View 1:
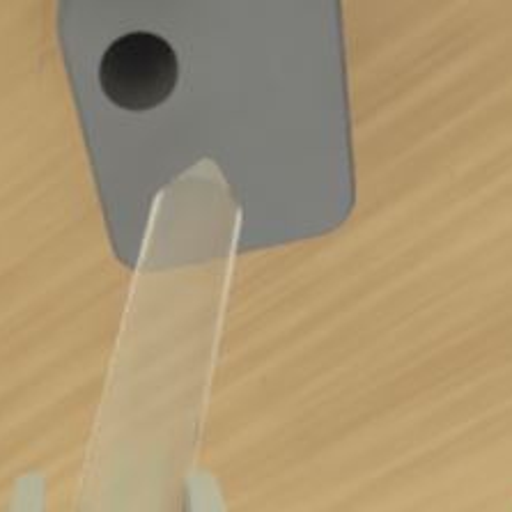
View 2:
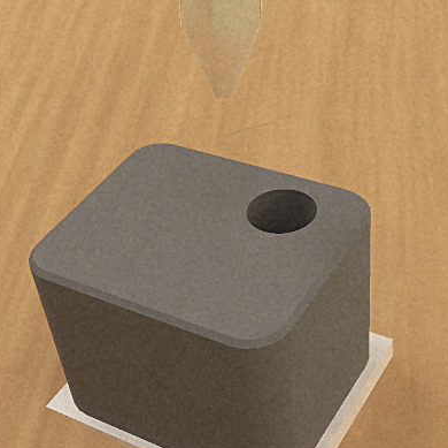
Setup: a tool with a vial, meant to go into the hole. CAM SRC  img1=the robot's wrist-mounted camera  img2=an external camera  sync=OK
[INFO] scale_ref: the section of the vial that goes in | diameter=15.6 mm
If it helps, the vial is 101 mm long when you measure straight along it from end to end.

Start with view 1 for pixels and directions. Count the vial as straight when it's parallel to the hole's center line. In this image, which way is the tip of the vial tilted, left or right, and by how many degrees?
Right, 12.9 degrees
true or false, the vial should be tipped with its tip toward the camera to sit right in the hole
false
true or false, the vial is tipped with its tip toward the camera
true
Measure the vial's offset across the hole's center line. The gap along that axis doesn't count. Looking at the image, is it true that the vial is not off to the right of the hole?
No
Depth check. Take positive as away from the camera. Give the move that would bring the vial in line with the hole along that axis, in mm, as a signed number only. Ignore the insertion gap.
-5
